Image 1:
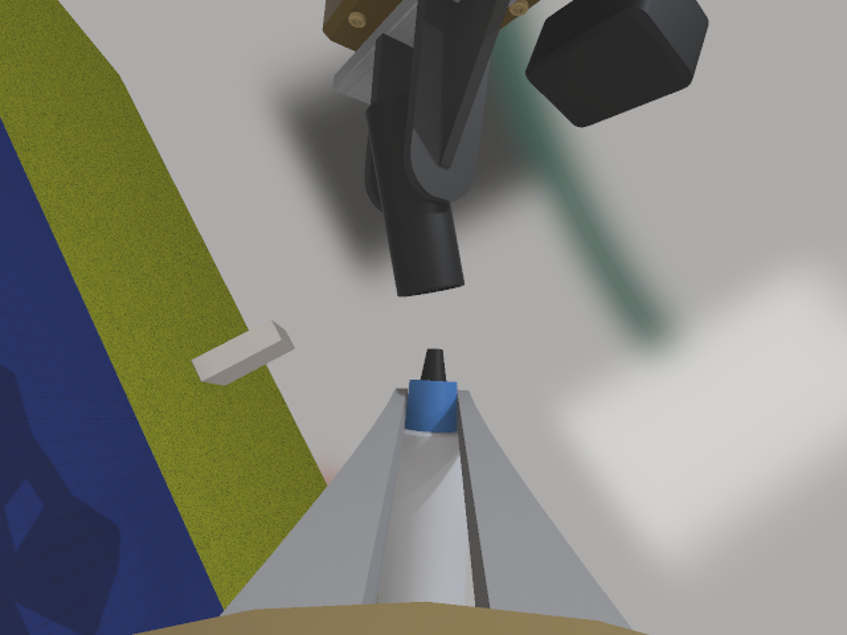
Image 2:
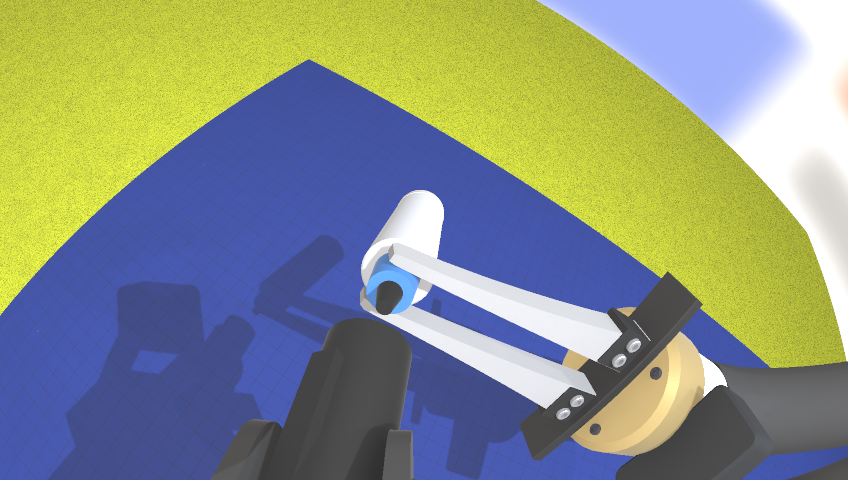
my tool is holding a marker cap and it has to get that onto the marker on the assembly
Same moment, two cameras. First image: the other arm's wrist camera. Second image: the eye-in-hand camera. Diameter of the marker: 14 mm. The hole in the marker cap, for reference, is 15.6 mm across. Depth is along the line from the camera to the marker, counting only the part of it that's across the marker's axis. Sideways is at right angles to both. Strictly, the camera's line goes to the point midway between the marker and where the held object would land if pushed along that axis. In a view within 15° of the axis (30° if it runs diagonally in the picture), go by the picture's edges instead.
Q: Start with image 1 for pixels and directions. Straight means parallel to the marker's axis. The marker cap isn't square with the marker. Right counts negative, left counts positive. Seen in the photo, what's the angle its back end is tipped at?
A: 13°
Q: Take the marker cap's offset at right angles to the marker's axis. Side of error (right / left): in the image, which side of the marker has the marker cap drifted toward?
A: Left
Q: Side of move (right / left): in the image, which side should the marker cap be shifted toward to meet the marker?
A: Right
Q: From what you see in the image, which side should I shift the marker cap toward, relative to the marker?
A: The right
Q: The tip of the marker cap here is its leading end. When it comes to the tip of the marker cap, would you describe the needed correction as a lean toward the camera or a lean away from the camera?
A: Toward
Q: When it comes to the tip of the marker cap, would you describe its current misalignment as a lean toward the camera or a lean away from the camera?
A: Away
